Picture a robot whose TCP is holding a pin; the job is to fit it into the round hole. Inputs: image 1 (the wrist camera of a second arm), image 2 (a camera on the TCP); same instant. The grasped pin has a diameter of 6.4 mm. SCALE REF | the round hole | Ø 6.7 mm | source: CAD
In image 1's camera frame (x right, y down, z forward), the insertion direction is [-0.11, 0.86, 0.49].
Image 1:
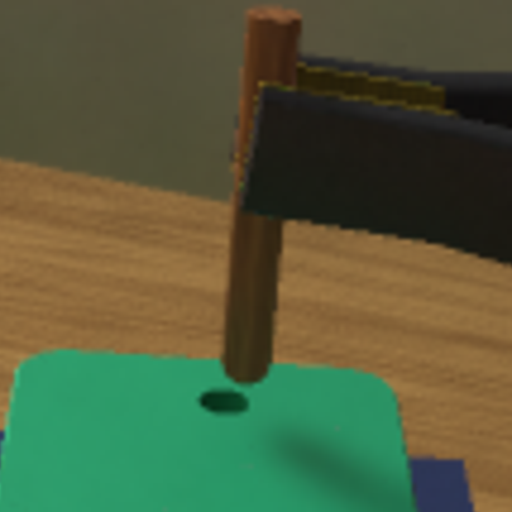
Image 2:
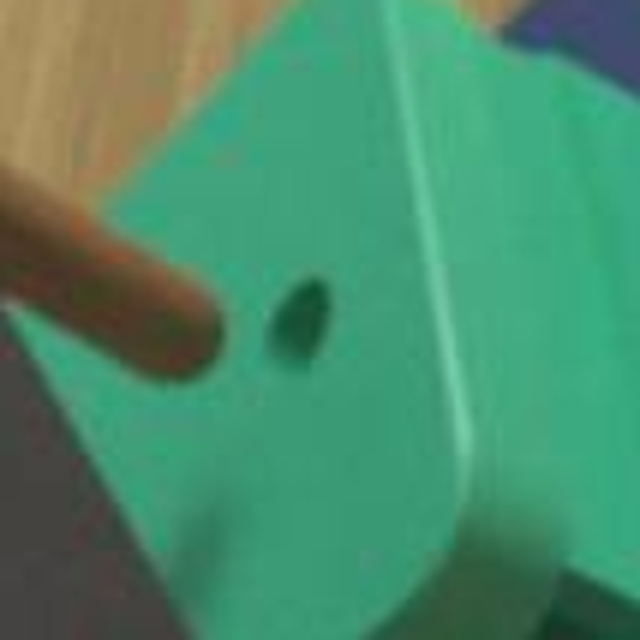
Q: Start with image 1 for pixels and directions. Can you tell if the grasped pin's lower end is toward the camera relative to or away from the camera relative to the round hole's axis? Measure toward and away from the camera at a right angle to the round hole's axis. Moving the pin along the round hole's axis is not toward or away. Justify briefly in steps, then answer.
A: Image 1: leading end at x=244, y=382, round hole at x=224, y=401
Image 2: leading end at x=213, y=354, round hole at x=296, y=331
Let g be the gap along the axis, d the offset away from image 1's camera, and s the offset to the right in image 1
s ≈ 2.4 mm
In image 1 it looks 2.6 mm out along the axis: 0.87 g + 0.49 d = 2.6
In image 2 it looks 3.7 mm out along the axis: 0.88 g - 0.31 d - 0.35 s = 3.7
Solving: g = 4.3 mm, d = -2.4 mm
=> toward

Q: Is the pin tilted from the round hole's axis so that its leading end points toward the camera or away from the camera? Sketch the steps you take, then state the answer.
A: Leading end at x=244, y=382
30 mm back along its center line: x=263, y=155
If it were straight, that would be at x=265, y=162
The difference has a component of 7.9 px away from the camera
At about 3.17 px/mm, that's 7.9 / 3.17 = 2.5 mm
Its rear end leans asin(2.5 / 30) = 5° that way, so its leading end points toward the camera
=> toward

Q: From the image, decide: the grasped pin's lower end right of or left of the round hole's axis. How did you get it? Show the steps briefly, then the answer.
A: Leading end at x=244, y=382, round hole at x=224, y=401
Gap along the axis ≈ 4.3 mm
Pushed straight in, it lands at x=241, y=412
Its miss has a component of 18.4 px right
Scale that way ≈ 7.81 px/mm
Offset = 18.4 / 7.81 = 2.4 mm
=> right

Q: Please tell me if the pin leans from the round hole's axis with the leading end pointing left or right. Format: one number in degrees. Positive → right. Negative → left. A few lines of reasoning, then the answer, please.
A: Leading end at x=244, y=382
30 mm back along its center line: x=263, y=155
If it were straight, that would be at x=265, y=162
The difference has a component of 3.1 px left
At about 8.36 px/mm, that's 3.1 / 8.36 = 0.4 mm
Its rear end leans asin(0.4 / 30) = 1° that way, so its leading end points right
=> +1

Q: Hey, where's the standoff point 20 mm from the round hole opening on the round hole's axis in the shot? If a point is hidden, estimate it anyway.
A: x=236, y=261

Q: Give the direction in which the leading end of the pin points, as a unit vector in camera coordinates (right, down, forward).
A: [-0.09, 0.90, 0.42]

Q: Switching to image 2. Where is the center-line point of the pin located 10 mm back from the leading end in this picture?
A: x=75, y=271

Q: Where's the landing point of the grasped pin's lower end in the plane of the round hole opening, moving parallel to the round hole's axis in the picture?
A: x=275, y=384
